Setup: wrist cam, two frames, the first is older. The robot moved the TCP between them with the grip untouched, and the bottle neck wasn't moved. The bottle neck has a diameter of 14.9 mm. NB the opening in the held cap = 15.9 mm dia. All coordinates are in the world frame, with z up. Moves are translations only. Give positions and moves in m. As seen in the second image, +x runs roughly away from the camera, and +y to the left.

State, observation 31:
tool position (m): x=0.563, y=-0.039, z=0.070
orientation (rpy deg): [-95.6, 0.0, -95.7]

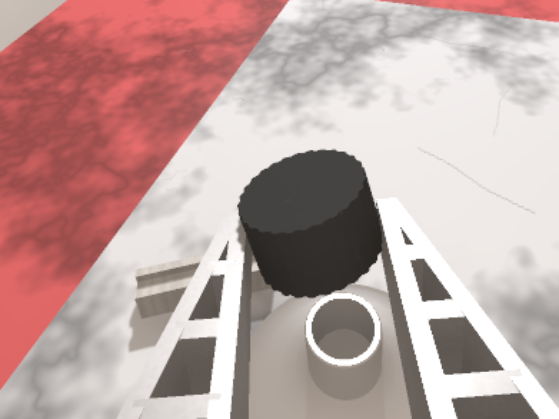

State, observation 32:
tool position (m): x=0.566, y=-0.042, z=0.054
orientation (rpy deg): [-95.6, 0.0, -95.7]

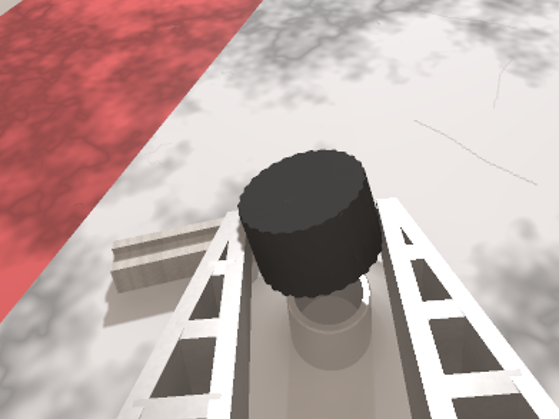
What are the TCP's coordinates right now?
x=0.566, y=-0.042, z=0.054

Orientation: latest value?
[-95.6, 0.0, -95.7]

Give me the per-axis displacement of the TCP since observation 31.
x=0.003, y=-0.003, z=-0.016
